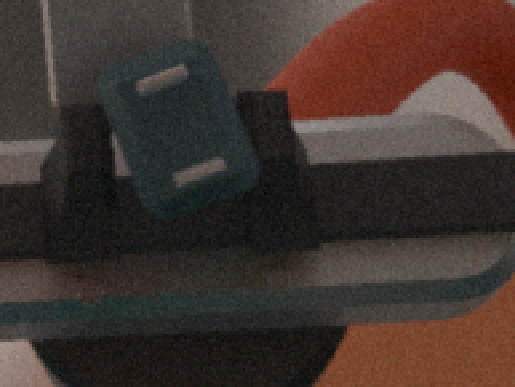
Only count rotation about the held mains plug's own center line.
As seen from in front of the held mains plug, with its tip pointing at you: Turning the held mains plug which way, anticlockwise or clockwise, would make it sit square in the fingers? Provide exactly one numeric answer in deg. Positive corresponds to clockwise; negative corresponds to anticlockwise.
17
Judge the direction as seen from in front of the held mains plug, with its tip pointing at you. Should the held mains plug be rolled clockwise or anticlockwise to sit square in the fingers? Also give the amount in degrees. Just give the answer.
clockwise, 17°
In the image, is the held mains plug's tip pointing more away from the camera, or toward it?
toward
